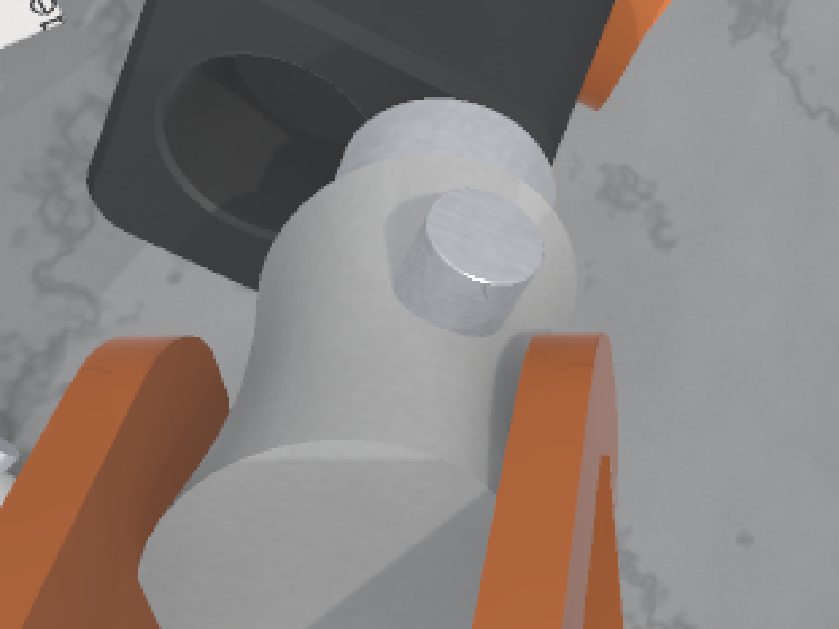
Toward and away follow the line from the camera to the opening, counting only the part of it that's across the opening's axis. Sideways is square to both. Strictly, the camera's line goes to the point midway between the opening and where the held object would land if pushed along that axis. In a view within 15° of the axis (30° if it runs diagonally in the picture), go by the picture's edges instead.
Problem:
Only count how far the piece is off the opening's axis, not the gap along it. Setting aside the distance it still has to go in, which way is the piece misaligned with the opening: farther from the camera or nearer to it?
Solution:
Nearer
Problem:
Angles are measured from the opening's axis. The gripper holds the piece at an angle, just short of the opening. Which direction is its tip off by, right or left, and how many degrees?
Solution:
Left, 7 degrees
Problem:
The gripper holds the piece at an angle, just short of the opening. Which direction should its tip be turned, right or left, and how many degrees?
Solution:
Right, 7 degrees
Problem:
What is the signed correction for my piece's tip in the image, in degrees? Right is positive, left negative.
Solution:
7°
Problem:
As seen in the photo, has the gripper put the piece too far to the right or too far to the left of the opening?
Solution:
It has put it too far to the right.
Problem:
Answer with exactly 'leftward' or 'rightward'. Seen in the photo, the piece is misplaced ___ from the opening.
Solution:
rightward
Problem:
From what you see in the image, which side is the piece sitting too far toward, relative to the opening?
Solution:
The right
